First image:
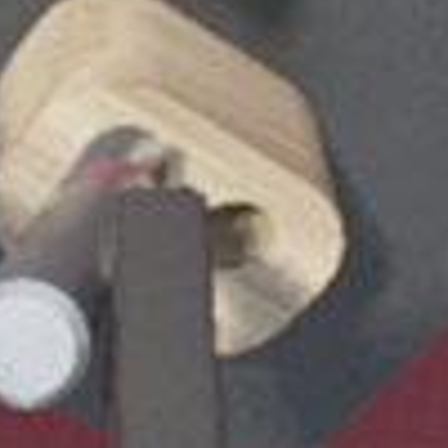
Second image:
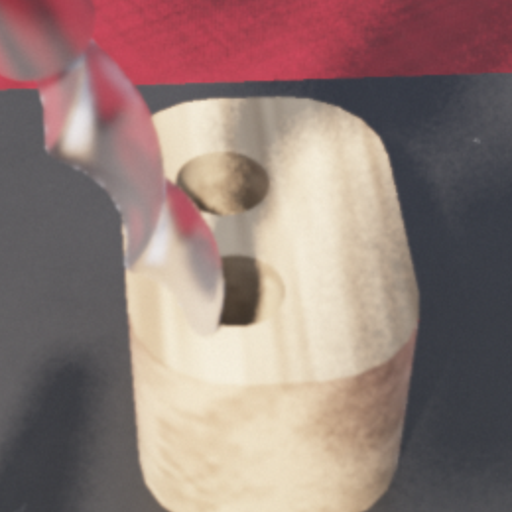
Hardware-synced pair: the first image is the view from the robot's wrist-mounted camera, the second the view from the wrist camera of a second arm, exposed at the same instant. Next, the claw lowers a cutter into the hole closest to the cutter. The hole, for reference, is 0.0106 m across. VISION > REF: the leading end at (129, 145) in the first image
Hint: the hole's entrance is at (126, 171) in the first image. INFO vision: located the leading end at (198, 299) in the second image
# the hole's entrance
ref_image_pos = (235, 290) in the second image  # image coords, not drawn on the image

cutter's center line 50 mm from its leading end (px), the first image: (84, 230)
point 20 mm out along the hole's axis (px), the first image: (131, 266)
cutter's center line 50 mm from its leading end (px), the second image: (32, 21)
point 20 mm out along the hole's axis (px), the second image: (236, 142)
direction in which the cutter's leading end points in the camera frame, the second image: [0.14, 0.29, 0.95]
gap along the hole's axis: 2 mm
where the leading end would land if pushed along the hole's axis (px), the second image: (198, 309)
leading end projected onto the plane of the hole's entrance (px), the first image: (129, 138)

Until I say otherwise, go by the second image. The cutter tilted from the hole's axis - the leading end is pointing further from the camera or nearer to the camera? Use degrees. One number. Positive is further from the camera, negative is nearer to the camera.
+20

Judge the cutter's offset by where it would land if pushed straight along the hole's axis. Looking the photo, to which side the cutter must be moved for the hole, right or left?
Right

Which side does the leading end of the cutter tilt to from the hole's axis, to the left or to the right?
right

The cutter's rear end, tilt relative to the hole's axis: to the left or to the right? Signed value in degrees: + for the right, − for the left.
-13

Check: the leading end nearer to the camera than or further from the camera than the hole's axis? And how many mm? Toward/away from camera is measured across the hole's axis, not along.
nearer, 3 mm

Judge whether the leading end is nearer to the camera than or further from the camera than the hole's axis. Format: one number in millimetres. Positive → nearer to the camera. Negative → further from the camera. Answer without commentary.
+3

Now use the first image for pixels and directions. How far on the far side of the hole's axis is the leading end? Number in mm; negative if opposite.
-5

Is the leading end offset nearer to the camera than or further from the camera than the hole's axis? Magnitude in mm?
nearer, 5 mm
